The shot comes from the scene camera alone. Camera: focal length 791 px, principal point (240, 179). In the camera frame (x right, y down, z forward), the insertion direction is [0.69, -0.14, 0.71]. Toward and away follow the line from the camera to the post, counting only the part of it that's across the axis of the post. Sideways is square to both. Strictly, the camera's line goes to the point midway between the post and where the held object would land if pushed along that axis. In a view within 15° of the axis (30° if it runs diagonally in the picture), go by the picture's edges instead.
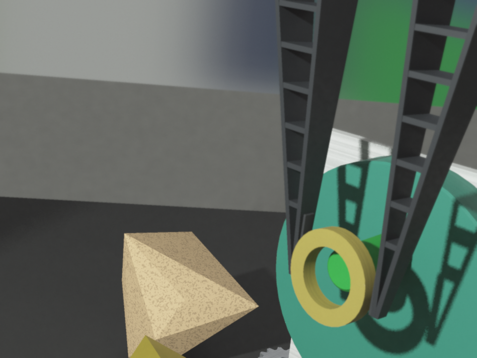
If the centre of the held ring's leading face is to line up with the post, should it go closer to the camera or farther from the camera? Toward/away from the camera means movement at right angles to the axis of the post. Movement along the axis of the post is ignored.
Farther
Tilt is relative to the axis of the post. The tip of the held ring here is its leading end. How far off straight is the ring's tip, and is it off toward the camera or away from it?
3°, toward the camera
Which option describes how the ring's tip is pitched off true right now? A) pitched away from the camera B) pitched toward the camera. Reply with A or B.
B
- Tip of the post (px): (343, 270)
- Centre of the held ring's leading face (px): (338, 274)
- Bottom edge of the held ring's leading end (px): (354, 321)
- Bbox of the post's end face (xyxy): [327, 251, 359, 289]
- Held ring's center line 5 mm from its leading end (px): (328, 277)
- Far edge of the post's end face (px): (329, 275)
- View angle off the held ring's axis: 43 deg
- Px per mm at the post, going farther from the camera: 2.1
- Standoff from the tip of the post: 4.4 mm
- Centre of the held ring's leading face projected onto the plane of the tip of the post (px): (345, 271)
